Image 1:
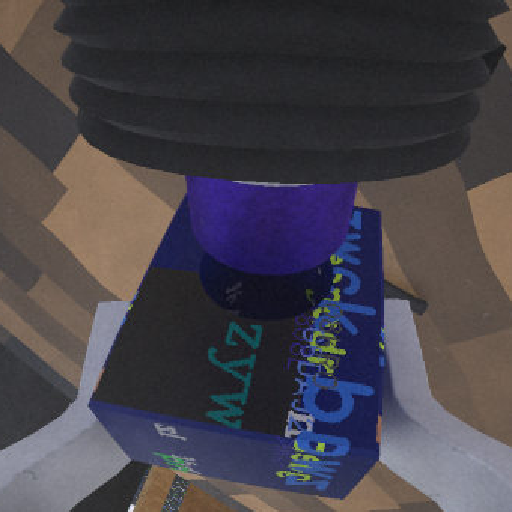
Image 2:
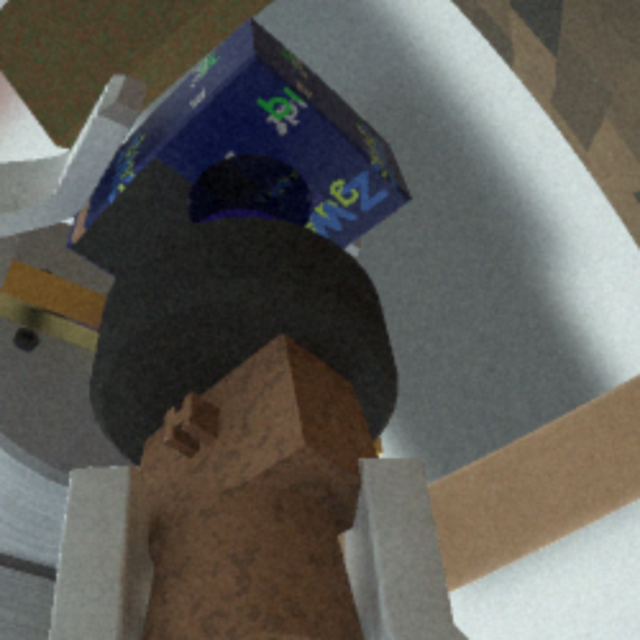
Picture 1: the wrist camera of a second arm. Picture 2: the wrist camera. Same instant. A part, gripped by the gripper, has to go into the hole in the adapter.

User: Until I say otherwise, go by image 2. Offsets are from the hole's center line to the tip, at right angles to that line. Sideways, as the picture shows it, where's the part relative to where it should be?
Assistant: Too far left

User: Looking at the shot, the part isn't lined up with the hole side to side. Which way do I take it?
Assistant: Right

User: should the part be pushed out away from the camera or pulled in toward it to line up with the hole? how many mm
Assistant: pulled in toward the camera, 2 mm
